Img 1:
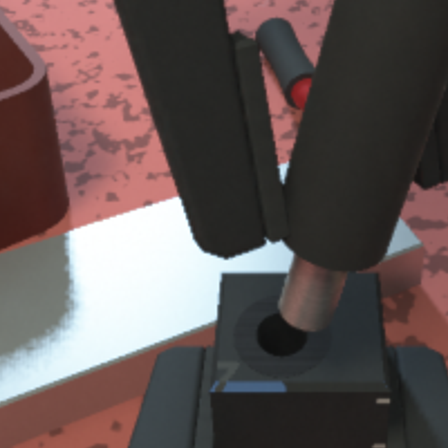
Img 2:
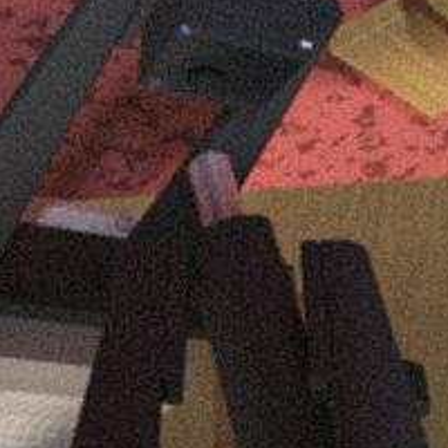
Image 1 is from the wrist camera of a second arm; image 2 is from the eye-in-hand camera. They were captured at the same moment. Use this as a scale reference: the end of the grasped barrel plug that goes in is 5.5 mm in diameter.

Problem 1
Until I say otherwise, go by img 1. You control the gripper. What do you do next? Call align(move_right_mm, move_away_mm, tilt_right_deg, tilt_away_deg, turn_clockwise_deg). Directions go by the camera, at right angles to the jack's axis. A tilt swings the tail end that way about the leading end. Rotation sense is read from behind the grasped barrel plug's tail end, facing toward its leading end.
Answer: align(-2.3, 5.0, -14, -7, 0)
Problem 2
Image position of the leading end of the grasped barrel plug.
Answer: (304, 316)
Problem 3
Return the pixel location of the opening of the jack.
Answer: (282, 334)
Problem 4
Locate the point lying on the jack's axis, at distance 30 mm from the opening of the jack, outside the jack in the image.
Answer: (278, 123)
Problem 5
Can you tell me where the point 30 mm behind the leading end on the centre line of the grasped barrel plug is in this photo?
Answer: (386, 57)
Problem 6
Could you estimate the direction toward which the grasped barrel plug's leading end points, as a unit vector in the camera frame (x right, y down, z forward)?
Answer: [-0.23, 0.88, 0.42]
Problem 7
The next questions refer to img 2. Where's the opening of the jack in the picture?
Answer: (205, 76)
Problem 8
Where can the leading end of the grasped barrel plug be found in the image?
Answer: (206, 159)
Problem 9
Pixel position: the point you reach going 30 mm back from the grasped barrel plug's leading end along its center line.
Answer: (274, 395)
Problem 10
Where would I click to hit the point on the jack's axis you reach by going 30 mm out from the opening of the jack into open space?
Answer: (202, 305)
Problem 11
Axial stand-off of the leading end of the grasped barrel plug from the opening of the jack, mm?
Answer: 9 mm
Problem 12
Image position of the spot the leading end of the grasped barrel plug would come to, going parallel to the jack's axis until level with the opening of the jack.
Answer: (207, 97)
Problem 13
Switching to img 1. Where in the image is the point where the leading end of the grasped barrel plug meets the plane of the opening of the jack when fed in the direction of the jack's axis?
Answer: (303, 374)
